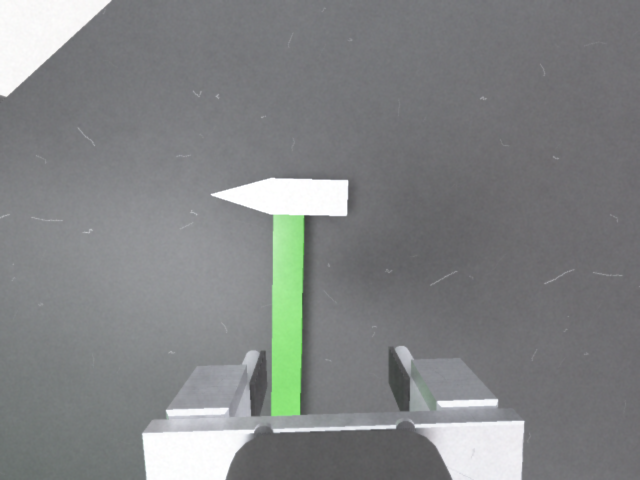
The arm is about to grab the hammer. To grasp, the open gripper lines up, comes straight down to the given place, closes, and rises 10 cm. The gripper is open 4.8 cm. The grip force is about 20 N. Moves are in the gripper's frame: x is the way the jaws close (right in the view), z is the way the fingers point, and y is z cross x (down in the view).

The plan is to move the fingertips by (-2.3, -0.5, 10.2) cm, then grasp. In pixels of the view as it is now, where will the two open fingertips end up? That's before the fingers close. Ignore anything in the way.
(254, 289) and (323, 287)

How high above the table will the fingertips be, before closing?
2.0 cm

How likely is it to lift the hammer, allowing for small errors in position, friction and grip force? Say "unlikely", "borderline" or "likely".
unlikely
